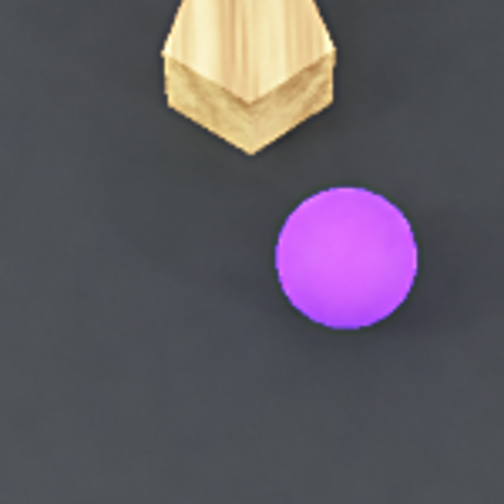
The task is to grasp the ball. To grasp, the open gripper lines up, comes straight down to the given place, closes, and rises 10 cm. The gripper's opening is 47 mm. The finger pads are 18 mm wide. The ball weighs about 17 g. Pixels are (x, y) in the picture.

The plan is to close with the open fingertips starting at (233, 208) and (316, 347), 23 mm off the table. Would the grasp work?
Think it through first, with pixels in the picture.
Way in: clear.
The fingers overlap it by 10 mm from their tips.
They meet a corner or a slope.
That's too steep for friction to hold.
Answer: No.
